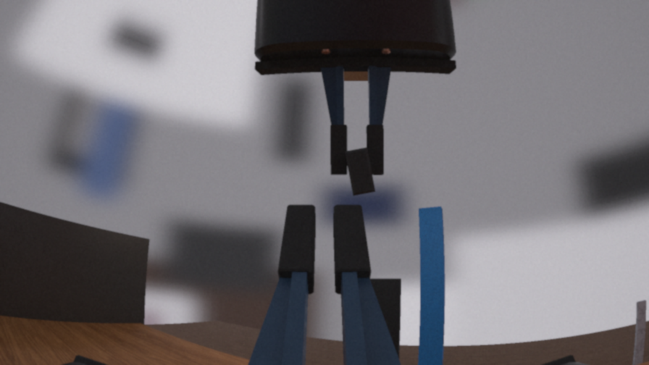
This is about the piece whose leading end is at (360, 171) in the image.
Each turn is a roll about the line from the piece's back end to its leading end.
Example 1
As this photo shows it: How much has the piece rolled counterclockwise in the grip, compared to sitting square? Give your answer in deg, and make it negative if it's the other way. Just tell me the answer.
11
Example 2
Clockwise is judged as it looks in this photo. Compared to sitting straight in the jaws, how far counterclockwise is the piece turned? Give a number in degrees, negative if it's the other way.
11
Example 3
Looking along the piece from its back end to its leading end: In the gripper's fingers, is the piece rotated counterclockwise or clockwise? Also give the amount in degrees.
clockwise, 11 deg
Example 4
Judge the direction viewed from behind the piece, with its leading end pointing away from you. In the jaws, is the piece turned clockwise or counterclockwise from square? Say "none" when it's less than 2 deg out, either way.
clockwise
